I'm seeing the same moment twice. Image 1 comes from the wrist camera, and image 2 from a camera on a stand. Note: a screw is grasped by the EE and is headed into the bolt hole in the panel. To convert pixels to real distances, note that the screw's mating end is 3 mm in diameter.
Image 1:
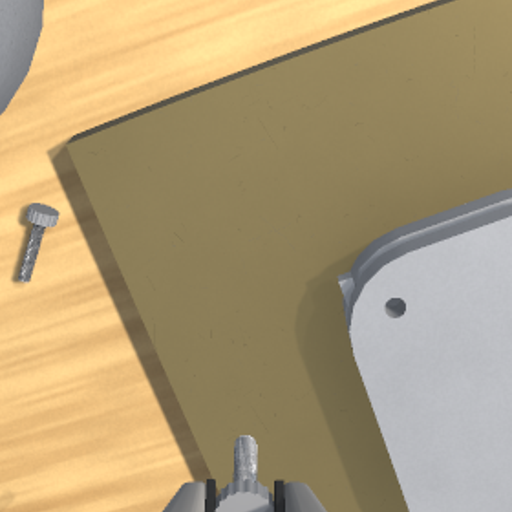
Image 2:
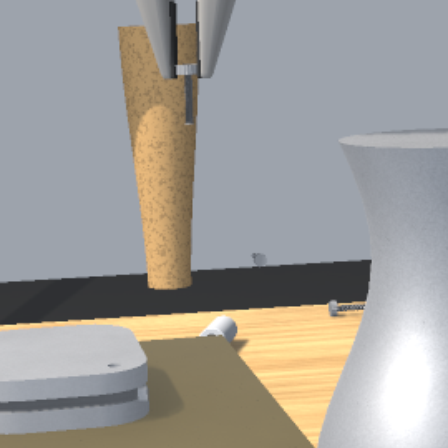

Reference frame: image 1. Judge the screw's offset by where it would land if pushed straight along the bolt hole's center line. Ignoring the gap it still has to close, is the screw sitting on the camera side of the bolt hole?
Yes
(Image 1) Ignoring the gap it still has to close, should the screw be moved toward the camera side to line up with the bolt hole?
No
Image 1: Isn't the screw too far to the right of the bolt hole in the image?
No
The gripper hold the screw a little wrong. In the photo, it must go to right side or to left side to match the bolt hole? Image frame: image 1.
Right side
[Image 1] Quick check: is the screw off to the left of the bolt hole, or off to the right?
It's off to the left.
